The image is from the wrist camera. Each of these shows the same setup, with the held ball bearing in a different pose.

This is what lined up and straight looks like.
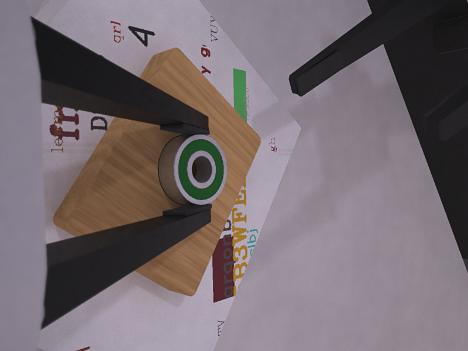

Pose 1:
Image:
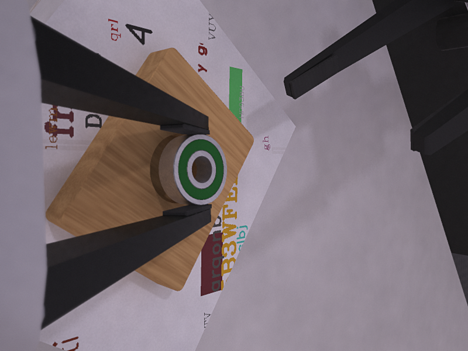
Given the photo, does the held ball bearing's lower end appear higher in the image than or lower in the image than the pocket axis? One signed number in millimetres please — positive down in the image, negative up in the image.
+0.2
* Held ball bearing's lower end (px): (187, 169)

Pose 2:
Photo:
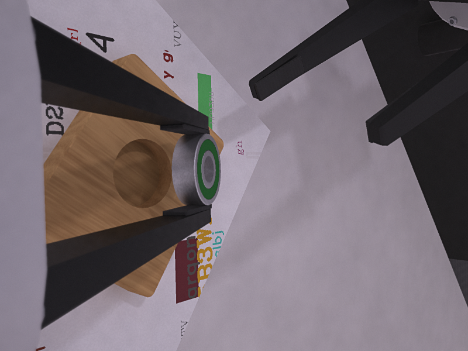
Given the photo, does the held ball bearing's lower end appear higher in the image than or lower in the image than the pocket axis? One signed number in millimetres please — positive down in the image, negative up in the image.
-1.1
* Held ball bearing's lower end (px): (187, 169)

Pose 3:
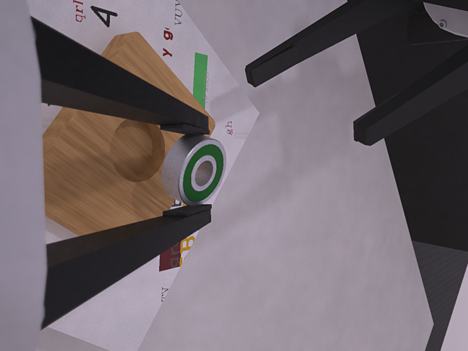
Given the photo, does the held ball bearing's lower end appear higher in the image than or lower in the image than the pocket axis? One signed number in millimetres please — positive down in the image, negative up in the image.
+4.7
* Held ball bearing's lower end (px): (187, 166)

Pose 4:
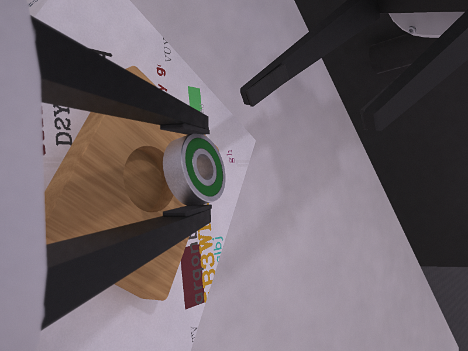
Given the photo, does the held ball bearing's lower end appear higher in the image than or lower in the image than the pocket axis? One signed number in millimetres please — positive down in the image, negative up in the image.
-0.1
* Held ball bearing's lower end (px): (187, 172)

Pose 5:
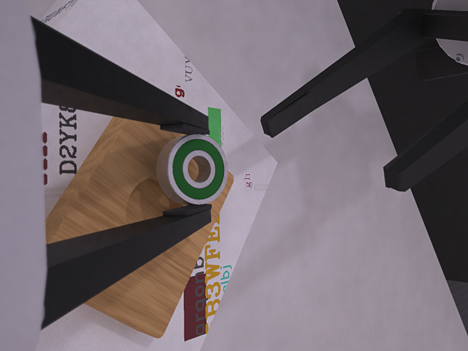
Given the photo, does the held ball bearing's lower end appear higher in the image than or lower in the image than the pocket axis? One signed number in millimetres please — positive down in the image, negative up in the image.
-17.3
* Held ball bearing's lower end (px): (187, 170)

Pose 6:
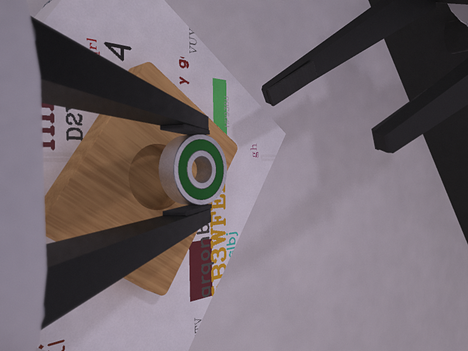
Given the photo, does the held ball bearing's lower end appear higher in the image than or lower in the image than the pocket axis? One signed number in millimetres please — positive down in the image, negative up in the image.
-3.0
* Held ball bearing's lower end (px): (187, 169)

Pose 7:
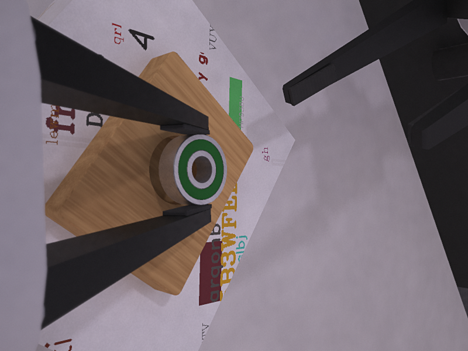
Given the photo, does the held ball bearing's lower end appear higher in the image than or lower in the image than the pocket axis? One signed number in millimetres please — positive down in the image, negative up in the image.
0.0
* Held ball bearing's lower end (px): (187, 169)
